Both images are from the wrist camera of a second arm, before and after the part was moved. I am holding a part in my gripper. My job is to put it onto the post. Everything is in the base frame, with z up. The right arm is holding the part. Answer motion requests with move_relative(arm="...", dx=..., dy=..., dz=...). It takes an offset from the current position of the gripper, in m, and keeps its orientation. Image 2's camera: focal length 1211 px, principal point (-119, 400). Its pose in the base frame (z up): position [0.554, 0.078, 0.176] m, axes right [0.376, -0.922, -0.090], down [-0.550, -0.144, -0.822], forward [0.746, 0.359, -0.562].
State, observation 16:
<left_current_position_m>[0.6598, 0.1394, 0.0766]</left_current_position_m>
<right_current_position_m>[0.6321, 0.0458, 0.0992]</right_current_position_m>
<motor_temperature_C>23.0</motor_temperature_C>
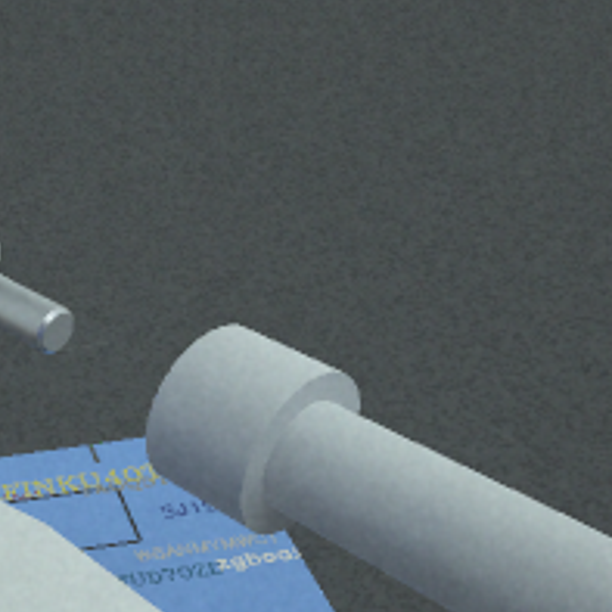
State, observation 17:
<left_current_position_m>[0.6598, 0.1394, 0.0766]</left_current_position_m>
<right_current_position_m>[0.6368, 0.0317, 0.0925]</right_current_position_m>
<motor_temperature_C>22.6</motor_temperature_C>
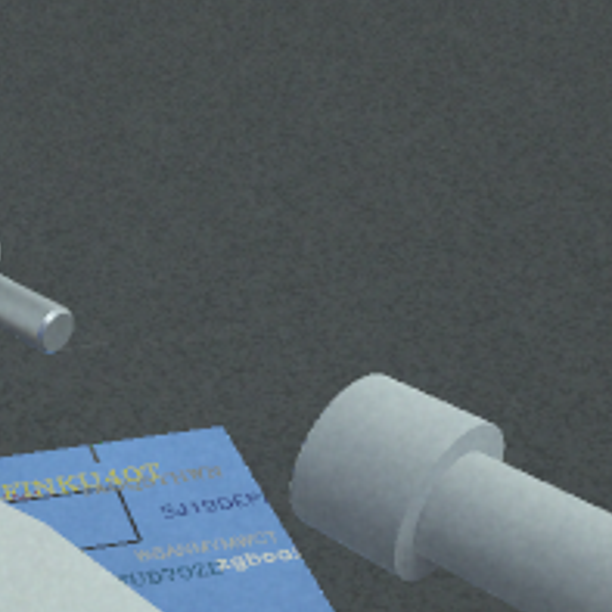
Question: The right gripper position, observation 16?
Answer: [0.6321, 0.0458, 0.0992]
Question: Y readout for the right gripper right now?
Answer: 0.0317 m
